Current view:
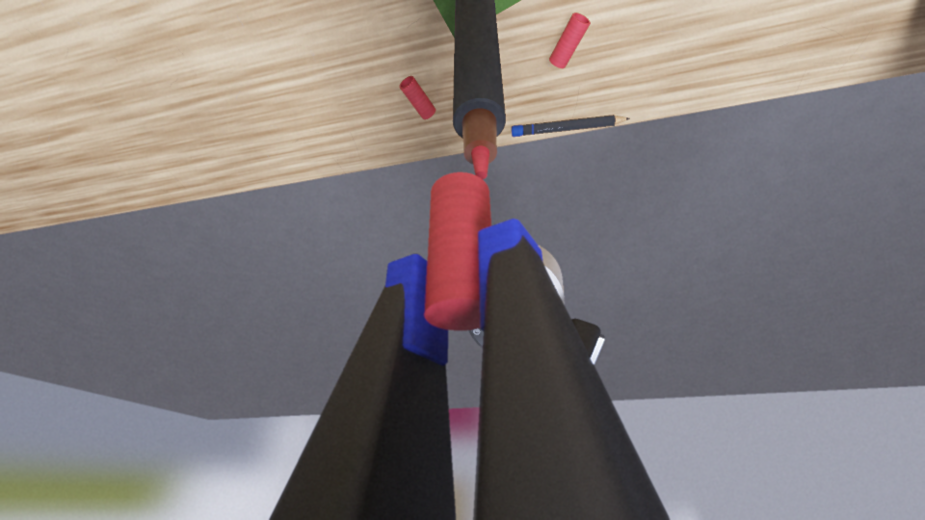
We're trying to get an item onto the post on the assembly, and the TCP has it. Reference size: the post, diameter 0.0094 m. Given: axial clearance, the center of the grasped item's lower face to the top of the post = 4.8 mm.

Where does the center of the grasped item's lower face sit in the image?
(460, 193)
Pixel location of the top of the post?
(481, 175)
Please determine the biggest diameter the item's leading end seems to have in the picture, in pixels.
58 px
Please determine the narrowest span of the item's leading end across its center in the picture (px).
41 px
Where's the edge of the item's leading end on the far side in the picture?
(461, 212)
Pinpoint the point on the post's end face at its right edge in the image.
(487, 175)
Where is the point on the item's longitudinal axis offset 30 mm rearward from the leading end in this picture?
(460, 305)
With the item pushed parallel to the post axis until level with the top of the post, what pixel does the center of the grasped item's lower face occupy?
(460, 178)
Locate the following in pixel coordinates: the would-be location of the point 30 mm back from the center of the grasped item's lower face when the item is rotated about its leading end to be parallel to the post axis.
(459, 307)
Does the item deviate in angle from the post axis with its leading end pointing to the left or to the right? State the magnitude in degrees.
Left, 0.6°
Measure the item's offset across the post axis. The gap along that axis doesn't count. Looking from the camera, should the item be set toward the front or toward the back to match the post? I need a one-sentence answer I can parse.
It should be set toward the front.
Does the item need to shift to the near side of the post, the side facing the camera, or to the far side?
near
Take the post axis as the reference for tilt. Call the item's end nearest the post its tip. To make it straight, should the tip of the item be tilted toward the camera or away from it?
The tip should be tilted 1.6° toward the camera.
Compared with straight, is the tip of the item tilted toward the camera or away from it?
The tip is tilted 1.6° away from the camera.
